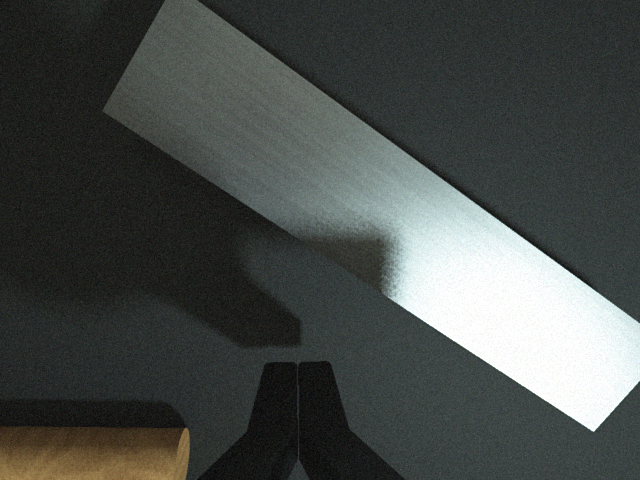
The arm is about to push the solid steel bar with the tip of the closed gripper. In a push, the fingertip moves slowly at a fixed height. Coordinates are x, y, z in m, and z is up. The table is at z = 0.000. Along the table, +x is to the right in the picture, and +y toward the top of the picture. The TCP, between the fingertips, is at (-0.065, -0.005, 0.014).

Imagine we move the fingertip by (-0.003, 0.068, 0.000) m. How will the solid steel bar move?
It slides, and turns clockwise by about 15° (seen from above).
